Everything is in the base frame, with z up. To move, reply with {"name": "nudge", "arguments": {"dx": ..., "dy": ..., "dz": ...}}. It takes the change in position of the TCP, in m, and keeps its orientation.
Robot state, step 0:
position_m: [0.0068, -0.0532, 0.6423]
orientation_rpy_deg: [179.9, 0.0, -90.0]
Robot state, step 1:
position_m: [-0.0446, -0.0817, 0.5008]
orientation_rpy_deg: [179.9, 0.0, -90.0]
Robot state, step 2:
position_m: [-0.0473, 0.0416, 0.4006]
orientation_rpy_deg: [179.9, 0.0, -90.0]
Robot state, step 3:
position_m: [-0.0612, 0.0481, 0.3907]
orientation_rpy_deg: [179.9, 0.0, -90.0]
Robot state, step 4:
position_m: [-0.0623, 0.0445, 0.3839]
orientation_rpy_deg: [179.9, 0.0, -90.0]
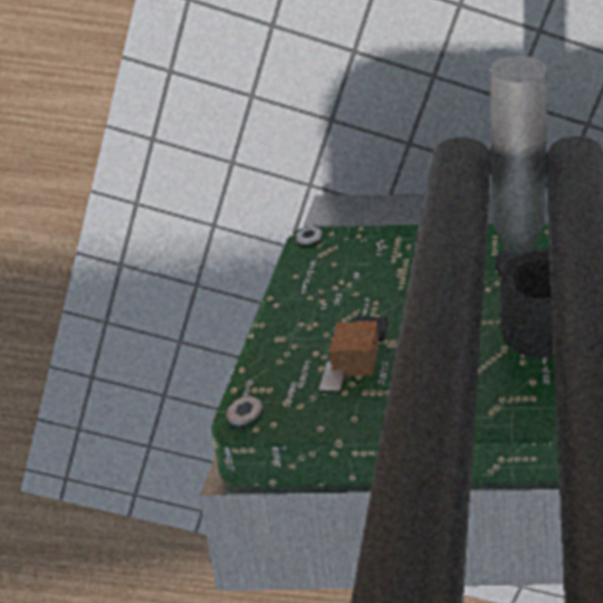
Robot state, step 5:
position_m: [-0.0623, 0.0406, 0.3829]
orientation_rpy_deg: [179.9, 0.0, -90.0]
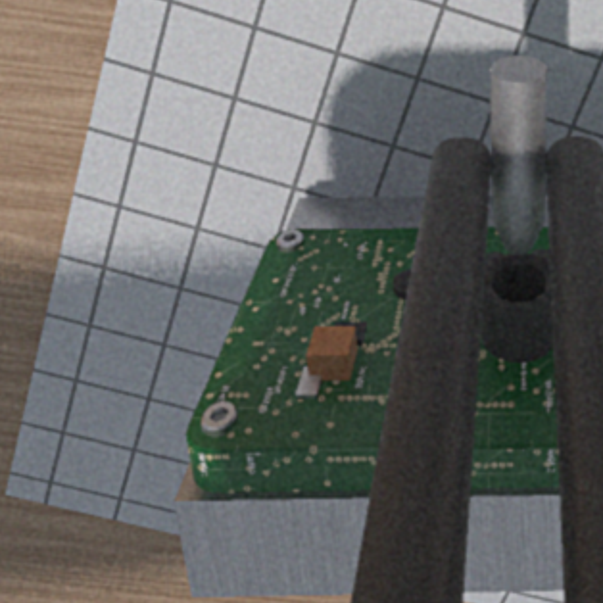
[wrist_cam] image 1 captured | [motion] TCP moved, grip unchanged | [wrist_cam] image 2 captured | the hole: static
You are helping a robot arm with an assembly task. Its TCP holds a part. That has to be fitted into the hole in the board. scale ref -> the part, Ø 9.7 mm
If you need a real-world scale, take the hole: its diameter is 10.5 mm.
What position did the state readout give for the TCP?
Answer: [-0.0623, 0.0406, 0.3829]
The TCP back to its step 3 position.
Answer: {"name": "nudge", "arguments": {"dx": 0.0011, "dy": 0.0075, "dz": 0.0078}}
